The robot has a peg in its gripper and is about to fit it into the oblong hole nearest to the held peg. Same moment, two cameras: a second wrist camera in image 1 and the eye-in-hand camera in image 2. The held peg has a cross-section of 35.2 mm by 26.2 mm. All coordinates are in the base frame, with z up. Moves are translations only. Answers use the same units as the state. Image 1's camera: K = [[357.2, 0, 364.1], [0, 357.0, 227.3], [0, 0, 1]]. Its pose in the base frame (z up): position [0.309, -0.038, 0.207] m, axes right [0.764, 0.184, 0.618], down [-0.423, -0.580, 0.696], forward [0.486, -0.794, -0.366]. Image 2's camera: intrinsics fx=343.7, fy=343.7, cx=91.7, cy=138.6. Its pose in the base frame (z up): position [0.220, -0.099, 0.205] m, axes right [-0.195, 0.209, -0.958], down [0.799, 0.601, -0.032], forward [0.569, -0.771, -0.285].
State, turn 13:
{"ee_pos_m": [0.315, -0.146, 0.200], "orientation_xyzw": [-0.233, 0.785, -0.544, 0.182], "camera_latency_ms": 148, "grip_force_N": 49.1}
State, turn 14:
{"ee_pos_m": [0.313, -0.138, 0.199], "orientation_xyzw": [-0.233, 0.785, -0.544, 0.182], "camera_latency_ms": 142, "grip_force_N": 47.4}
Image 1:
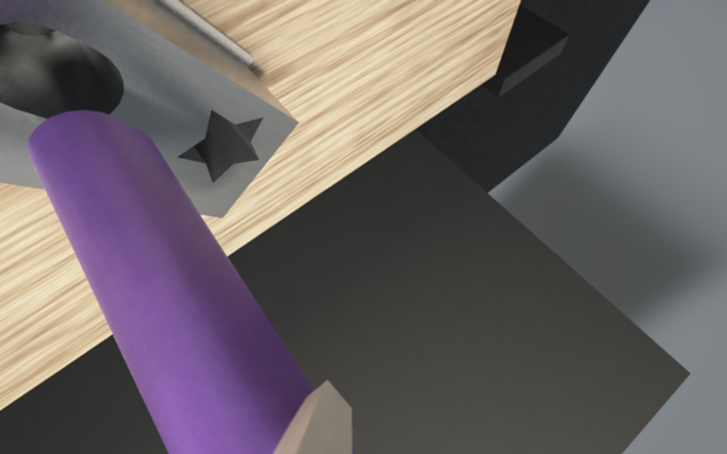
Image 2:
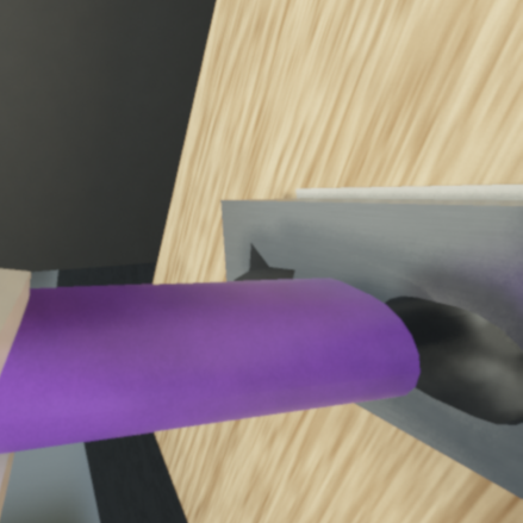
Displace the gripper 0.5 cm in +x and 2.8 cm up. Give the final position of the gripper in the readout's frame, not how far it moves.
[0.318, -0.138, 0.227]

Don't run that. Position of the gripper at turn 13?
[0.315, -0.146, 0.200]

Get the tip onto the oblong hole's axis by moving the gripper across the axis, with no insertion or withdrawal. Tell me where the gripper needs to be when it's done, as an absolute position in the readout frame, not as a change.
[0.312, -0.128, 0.199]
